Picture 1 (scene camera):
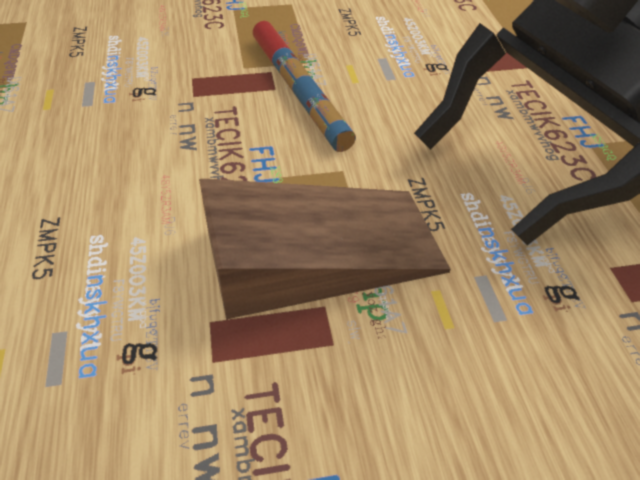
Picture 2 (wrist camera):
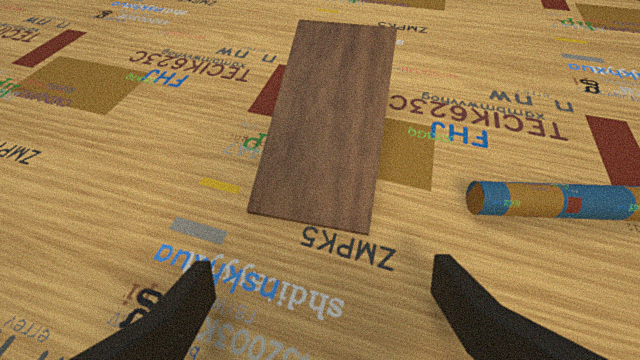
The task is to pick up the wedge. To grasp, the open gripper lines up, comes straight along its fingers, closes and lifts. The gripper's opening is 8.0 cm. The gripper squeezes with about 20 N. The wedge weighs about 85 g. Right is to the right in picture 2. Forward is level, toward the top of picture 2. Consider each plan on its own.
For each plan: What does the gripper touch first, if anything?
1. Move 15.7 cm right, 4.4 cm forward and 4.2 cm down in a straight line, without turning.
The table
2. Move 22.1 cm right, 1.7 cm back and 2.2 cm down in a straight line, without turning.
The table
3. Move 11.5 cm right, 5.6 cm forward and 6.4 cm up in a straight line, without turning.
Nothing
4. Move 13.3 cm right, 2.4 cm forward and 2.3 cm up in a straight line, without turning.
Nothing
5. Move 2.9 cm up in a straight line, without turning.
Nothing
